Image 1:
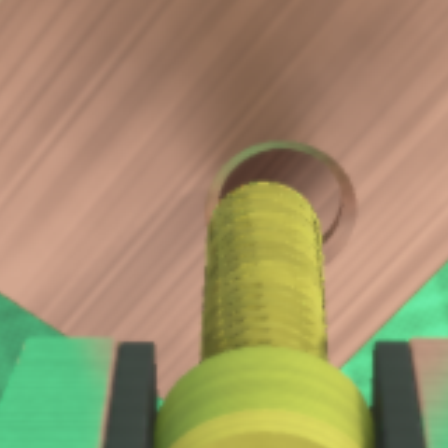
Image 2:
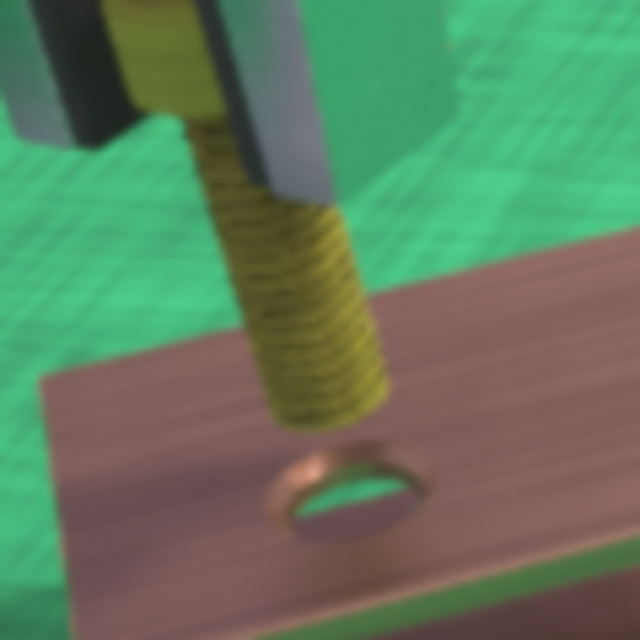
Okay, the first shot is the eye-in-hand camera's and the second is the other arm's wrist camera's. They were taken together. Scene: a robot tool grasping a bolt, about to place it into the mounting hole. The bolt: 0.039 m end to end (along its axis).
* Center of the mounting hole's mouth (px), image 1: (281, 212)
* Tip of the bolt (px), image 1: (263, 231)
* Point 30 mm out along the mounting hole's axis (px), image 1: (299, 392)
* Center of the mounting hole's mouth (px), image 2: (350, 490)
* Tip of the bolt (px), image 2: (330, 400)
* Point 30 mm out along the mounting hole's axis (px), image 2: (272, 163)
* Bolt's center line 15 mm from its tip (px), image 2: (283, 239)
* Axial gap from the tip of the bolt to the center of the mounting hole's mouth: 7.1 mm
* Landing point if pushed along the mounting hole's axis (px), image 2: (348, 474)
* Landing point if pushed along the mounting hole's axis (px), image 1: (261, 195)
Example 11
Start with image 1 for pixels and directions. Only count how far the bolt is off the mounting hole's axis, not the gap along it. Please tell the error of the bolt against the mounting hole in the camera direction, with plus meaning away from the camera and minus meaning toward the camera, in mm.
-1.9 mm
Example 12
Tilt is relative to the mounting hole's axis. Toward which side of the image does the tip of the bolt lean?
Right
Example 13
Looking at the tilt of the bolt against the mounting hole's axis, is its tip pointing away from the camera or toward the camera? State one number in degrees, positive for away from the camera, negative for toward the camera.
-1
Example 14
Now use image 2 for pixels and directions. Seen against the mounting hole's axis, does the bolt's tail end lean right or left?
Left
